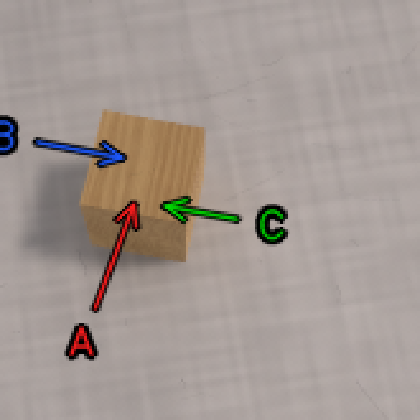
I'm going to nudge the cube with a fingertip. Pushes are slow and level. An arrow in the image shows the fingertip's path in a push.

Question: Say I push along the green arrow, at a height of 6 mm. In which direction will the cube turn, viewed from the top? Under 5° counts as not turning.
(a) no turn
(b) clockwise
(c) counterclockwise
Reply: a
